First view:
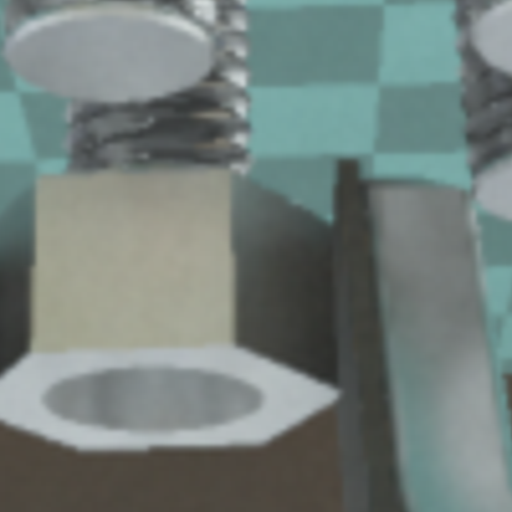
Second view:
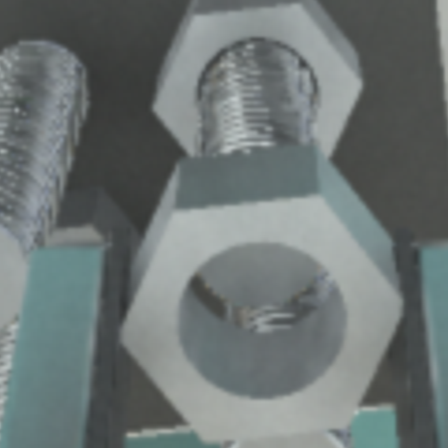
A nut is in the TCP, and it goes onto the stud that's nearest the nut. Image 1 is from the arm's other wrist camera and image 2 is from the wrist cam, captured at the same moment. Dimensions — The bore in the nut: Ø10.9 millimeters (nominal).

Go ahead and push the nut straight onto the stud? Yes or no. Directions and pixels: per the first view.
Yes. It's lined up and straight, so push it straight on.
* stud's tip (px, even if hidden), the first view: [158, 208]
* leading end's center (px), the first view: [153, 226]
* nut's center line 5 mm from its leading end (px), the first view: [153, 326]
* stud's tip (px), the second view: [257, 246]
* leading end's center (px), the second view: [261, 257]
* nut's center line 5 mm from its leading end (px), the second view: [261, 293]
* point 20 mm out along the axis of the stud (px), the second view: [257, 411]
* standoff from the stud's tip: 1.0 mm
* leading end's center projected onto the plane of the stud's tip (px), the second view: [261, 250]
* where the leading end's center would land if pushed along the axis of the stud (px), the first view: [153, 206]
